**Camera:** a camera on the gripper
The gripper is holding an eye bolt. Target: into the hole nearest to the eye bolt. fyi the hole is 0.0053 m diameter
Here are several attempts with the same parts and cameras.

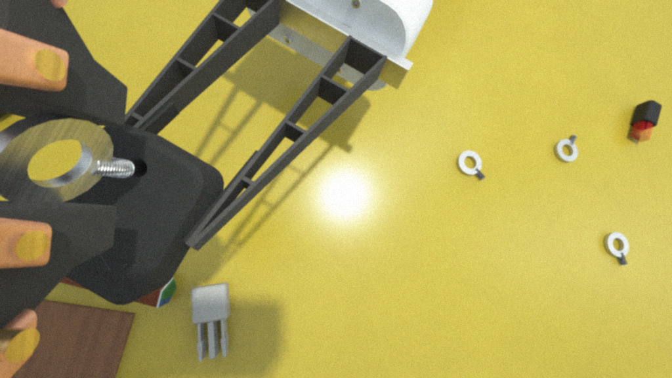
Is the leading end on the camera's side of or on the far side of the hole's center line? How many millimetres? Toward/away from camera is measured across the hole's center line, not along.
Camera's side, 1.5 mm
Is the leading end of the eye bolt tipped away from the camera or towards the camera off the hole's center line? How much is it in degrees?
Towards, 3.3°
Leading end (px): (126, 168)
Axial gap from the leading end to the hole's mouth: 5.6 mm

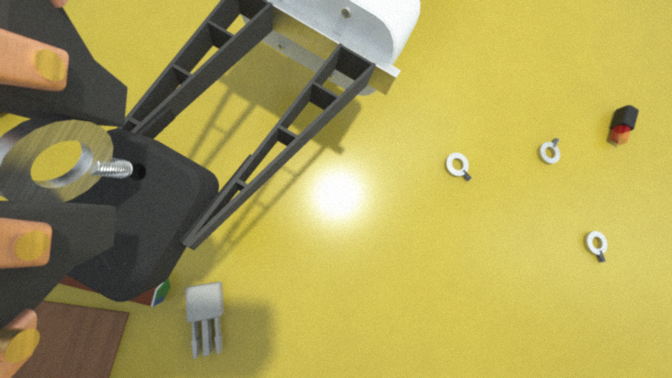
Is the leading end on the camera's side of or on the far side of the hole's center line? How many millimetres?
Camera's side, 3.9 mm
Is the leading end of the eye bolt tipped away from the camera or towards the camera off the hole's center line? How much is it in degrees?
Towards, 1.5°
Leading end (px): (124, 169)
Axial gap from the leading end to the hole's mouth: 9.9 mm

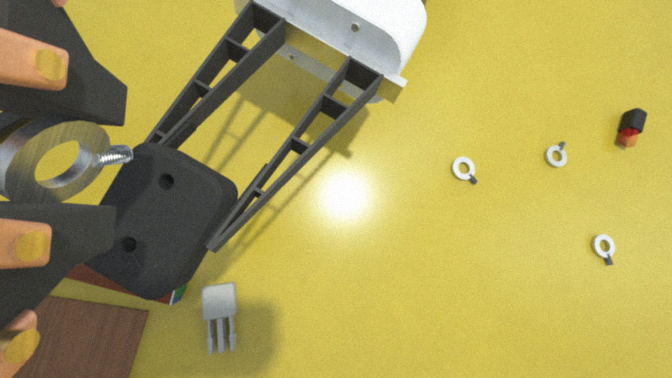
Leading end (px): (124, 153)
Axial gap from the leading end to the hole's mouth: 18.2 mm

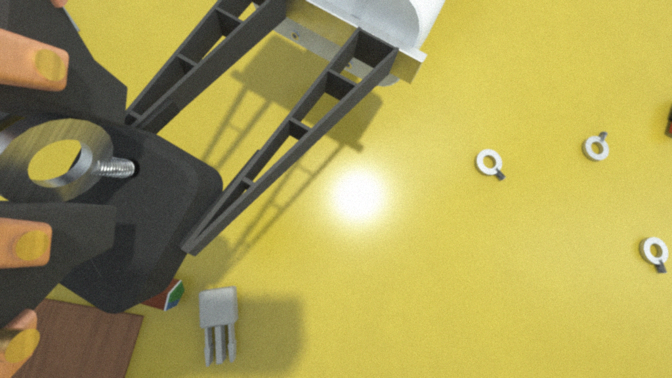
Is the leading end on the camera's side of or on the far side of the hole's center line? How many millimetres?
Camera's side, 0.1 mm
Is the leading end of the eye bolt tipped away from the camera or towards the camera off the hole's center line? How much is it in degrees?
0.0°
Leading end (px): (126, 168)
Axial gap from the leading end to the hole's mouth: 0.9 mm

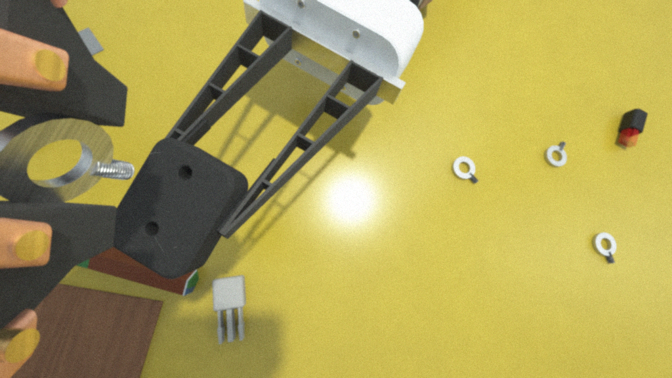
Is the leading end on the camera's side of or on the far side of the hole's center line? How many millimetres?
Camera's side, 2.0 mm
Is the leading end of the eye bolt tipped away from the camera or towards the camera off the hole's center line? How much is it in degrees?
Towards, 1.8°
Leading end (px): (126, 171)
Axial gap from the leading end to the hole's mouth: 28.9 mm

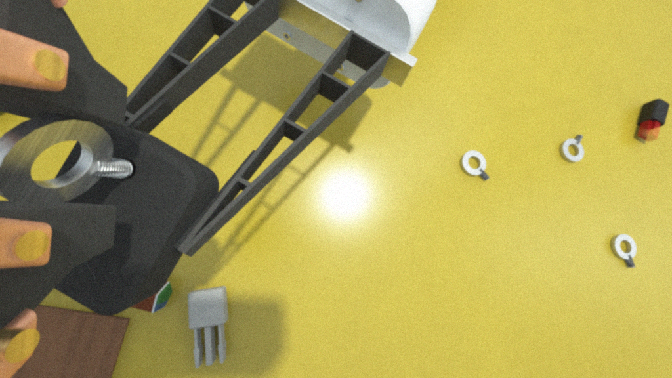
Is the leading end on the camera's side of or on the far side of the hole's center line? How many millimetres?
0.0 mm
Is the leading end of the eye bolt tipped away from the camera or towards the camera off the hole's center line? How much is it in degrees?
0.0°
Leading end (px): (124, 169)
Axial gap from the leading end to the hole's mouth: 0.2 mm
